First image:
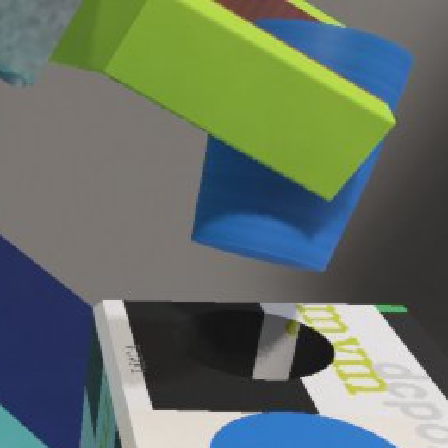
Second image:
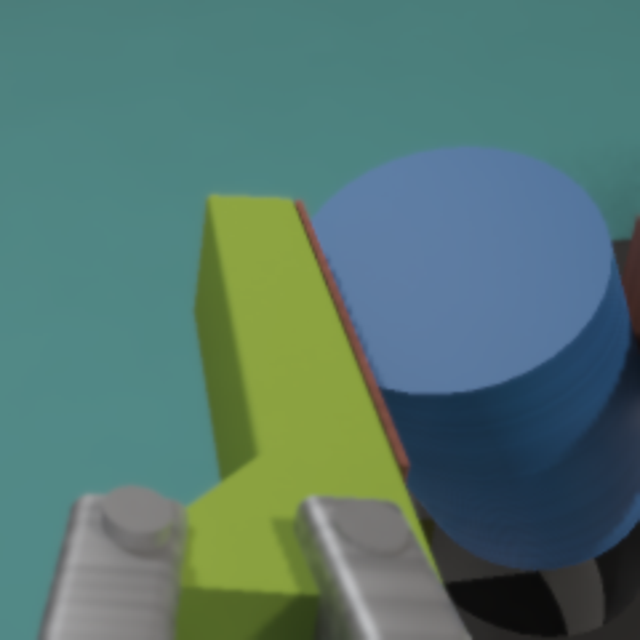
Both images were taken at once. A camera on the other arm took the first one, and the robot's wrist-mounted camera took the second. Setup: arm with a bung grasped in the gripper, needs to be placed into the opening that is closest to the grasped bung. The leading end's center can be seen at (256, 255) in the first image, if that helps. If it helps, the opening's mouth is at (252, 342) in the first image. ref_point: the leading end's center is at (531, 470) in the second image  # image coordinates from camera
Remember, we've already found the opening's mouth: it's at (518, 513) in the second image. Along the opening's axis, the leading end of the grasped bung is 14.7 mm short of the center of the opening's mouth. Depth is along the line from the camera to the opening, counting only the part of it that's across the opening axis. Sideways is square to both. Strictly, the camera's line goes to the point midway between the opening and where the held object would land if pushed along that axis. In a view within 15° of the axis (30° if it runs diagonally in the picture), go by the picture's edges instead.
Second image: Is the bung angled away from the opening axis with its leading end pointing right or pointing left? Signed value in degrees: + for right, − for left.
25

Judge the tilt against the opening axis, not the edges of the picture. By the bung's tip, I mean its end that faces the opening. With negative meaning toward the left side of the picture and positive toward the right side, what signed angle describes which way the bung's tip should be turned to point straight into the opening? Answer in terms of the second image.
-25°

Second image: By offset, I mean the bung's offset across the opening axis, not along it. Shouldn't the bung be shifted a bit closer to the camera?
No

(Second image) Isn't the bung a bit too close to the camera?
Yes
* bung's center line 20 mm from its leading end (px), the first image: (294, 133)
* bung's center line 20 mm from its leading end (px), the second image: (480, 352)
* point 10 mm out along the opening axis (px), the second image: (540, 474)
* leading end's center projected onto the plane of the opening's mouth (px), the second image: (498, 527)
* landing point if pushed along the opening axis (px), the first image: (241, 335)
